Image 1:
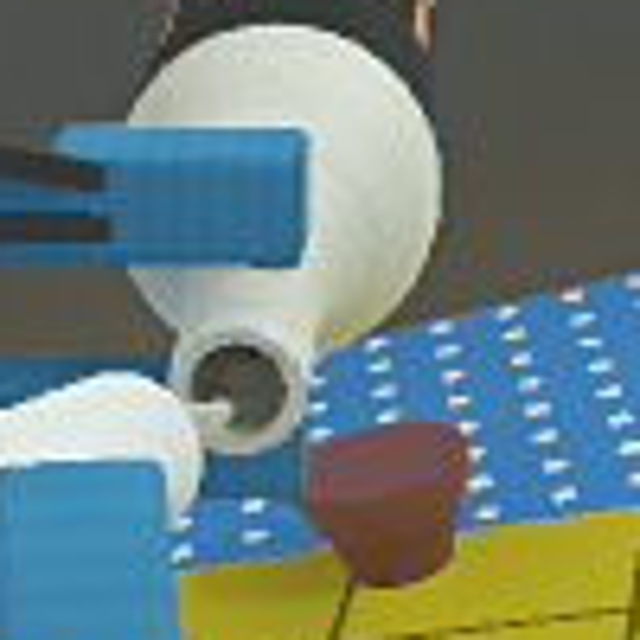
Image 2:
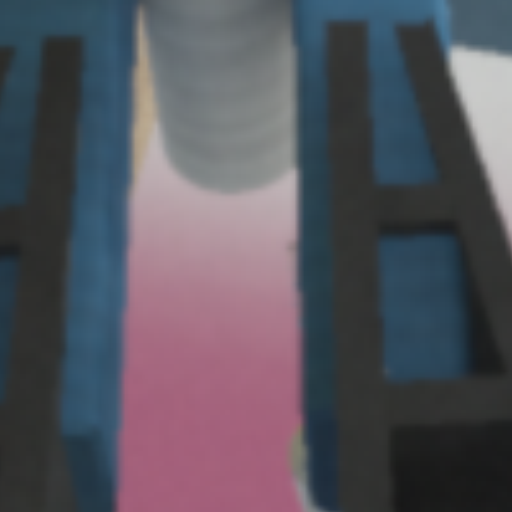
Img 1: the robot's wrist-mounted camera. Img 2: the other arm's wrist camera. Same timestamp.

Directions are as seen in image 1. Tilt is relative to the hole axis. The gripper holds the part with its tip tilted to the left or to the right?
The tip is tilted to the right.

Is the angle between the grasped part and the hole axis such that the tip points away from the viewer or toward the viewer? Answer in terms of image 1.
Away

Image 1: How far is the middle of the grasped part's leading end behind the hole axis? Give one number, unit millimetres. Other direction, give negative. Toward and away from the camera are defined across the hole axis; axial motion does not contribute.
-3.2

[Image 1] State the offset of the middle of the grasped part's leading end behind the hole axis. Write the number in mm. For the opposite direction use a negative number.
-3.2
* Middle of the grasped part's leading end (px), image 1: (224, 410)
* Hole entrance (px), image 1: (237, 391)
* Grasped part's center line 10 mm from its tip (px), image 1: (174, 432)
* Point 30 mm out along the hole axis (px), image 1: (207, 543)
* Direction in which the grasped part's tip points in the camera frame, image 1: [0.35, -0.08, 0.93]
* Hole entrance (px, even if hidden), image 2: (236, 133)
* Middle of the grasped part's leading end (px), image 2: (295, 245)
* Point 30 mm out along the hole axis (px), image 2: (265, 369)
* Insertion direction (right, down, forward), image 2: [-0.04, -0.74, -0.68]
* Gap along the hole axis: 13.7 mm
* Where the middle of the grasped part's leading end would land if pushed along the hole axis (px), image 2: (284, 131)
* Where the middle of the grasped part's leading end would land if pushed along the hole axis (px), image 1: (236, 348)

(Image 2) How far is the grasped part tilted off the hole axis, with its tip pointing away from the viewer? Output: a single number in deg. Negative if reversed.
16

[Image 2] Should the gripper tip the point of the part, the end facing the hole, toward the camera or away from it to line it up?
Toward the camera

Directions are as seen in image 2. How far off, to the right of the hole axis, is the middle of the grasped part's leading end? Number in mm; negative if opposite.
3.2
